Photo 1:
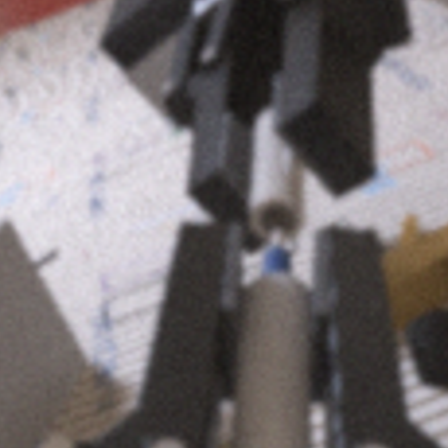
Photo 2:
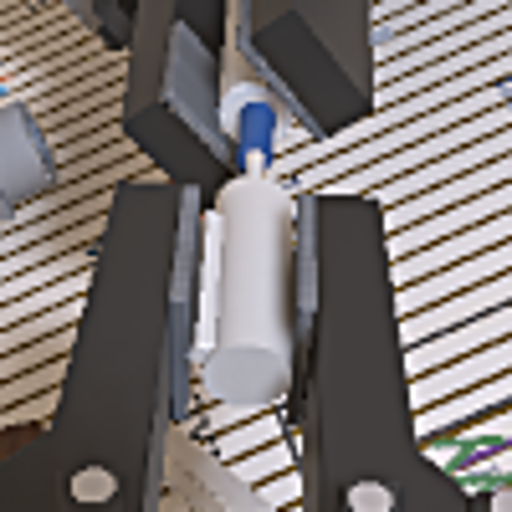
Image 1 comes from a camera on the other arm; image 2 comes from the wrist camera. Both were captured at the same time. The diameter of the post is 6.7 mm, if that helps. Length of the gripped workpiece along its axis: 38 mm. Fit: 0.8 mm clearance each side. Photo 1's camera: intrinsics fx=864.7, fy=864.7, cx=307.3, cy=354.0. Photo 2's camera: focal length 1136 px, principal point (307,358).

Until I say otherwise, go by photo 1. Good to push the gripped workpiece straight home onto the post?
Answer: Yes. It's lined up and straight, so guide it straight on.
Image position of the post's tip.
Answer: (278,233)
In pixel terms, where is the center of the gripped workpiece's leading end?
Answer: (277,220)
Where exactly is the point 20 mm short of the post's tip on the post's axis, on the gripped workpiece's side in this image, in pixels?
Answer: (280,180)
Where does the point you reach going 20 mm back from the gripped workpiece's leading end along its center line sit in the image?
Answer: (279,169)
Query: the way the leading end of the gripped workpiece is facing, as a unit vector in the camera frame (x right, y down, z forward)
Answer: [0.01, 0.70, -0.71]
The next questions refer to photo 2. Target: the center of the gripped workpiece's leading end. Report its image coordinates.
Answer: (253,205)
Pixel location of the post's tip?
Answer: (253,188)
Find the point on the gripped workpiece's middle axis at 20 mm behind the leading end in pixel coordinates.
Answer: (250,288)
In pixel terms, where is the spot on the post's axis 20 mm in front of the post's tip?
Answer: (249,268)
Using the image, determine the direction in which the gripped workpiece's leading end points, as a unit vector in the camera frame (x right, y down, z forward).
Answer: [-0.01, -0.70, 0.71]
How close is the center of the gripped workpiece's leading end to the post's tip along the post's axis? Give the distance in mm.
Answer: 4.6 mm
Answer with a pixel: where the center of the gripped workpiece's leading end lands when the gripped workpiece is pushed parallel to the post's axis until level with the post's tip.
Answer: (254,188)
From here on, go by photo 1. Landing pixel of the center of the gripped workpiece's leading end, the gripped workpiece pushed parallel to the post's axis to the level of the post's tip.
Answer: (277,233)
